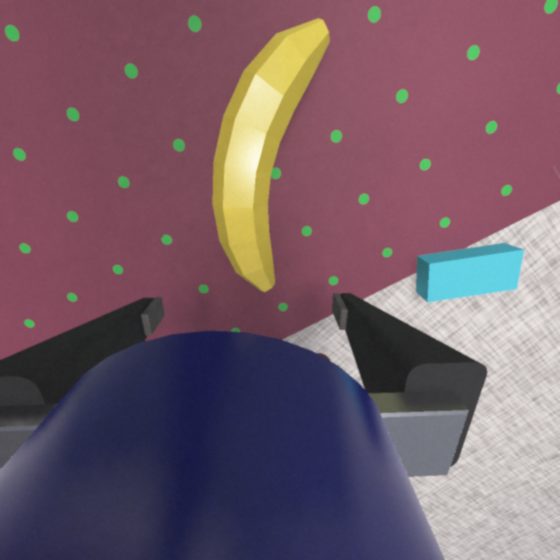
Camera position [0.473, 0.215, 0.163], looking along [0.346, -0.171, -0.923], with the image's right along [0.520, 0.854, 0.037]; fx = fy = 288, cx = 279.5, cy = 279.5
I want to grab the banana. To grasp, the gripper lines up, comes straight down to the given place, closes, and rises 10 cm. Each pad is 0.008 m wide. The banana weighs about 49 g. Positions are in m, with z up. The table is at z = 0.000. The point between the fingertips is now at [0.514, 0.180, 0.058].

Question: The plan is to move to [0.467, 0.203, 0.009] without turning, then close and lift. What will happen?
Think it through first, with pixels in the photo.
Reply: Open fingertips: [171, 164] and [310, 162]
Their height above the table: 0.009 m
Way in: clear.
The fingers overlap it by 0.015 m from their tips.
Width at the pads: 0.030 m
Once gripped, the pads press on it about 10° from head-on.
Weight: about 49 g
Center of mass: [254, 170], 0.006 m horizontally from the middle of where it's gripped
The pads can hold that.
Answer: It's held firmly, and lifts cleanly.

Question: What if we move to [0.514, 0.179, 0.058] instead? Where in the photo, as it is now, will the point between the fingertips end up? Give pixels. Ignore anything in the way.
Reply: [247, 304]

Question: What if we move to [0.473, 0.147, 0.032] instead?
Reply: [143, 245]

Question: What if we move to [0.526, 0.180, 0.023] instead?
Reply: [265, 289]

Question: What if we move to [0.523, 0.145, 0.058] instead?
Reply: [193, 357]

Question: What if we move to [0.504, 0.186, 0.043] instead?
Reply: [251, 264]

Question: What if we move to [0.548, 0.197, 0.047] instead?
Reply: [322, 329]

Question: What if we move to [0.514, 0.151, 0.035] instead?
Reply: [203, 309]

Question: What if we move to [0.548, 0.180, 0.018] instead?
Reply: [286, 316]
